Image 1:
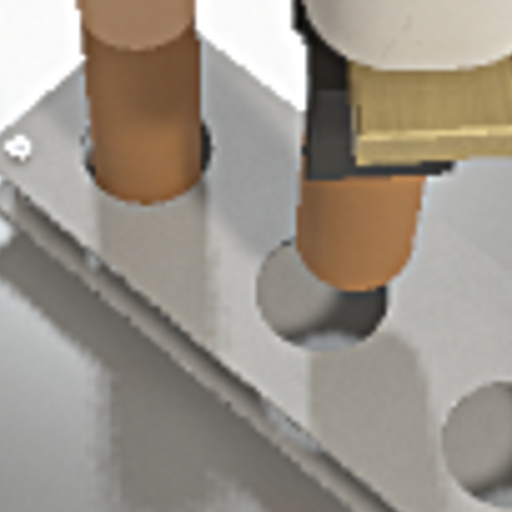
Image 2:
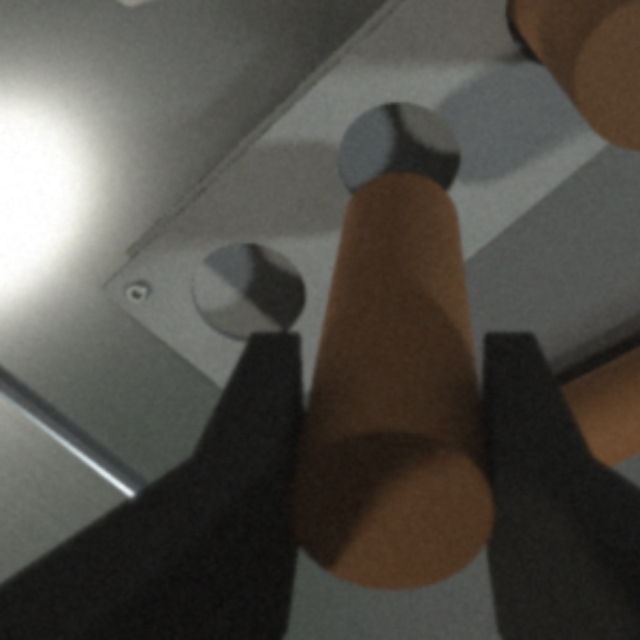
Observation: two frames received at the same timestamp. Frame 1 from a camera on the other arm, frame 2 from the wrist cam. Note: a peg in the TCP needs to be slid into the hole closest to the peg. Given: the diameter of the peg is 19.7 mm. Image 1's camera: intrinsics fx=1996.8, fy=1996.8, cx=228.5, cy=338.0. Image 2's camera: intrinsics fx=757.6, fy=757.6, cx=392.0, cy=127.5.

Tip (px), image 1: (354,237)
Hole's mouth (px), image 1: (322,290)
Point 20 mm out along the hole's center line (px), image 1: (328,234)
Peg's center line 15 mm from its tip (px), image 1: (360,194)
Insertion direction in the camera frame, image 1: [0.00, 0.44, 0.90]
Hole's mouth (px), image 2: (399,160)
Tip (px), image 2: (401,225)
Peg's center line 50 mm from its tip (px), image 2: (393,434)
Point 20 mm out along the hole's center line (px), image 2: (400,205)
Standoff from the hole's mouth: 18.3 mm
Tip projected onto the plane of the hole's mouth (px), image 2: (400,182)
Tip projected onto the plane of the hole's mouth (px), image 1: (348,288)

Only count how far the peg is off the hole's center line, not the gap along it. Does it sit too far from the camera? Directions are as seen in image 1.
Yes.

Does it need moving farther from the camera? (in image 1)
No.

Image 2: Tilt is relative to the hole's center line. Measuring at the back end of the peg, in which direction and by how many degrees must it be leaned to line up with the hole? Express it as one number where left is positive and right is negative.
-2°

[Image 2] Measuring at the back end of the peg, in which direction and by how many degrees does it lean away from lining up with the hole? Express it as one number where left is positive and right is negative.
+2°
